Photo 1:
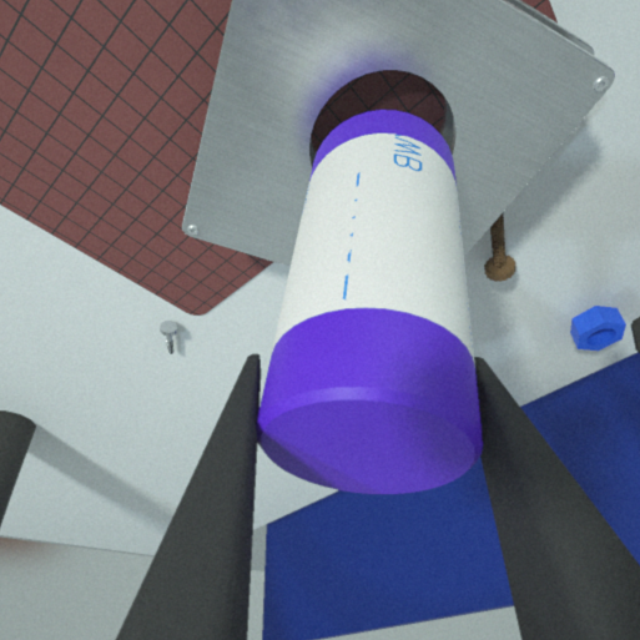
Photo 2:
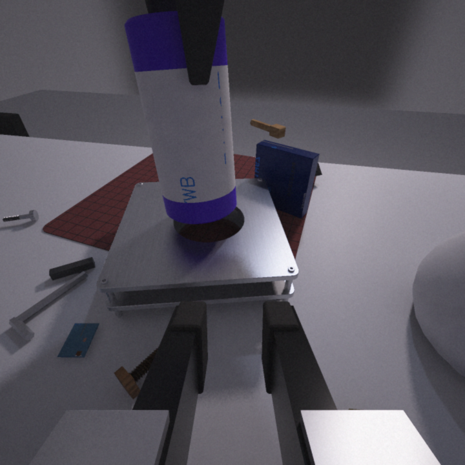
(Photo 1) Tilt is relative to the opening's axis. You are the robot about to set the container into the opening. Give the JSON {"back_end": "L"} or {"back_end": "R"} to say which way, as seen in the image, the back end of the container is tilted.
{"back_end": "L"}
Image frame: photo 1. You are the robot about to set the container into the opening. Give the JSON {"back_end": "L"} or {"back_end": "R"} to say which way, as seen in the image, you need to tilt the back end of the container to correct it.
{"back_end": "R"}
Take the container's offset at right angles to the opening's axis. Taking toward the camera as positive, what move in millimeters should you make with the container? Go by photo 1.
5 mm
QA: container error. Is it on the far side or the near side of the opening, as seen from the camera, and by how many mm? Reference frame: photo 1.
Far side, 5 mm
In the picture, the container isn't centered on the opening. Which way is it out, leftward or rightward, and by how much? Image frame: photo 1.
Leftward, 2 mm
